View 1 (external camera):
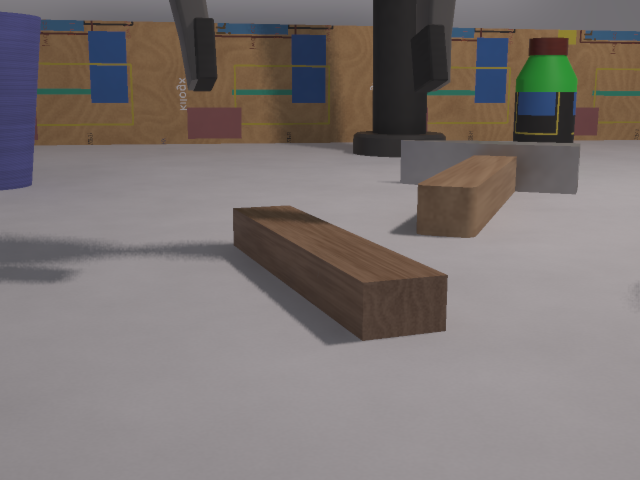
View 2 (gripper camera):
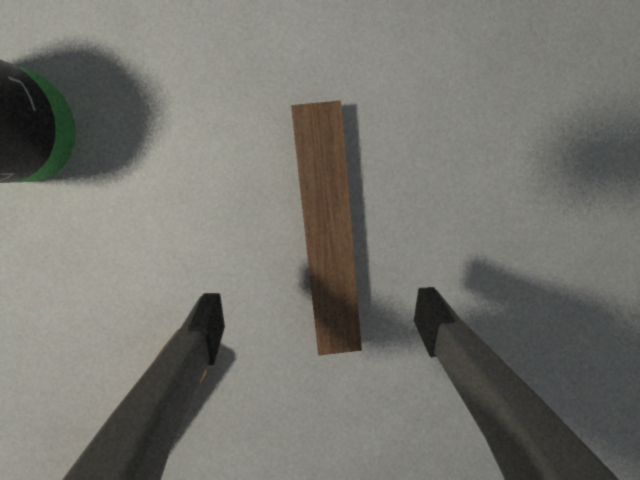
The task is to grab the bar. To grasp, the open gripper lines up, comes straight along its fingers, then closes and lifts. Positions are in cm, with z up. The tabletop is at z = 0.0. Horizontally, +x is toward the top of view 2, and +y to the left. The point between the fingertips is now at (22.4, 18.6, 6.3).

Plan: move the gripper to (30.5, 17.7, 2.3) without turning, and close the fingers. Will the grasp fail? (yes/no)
yes

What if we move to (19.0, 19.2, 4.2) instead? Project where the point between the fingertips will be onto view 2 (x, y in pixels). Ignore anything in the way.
(303, 361)
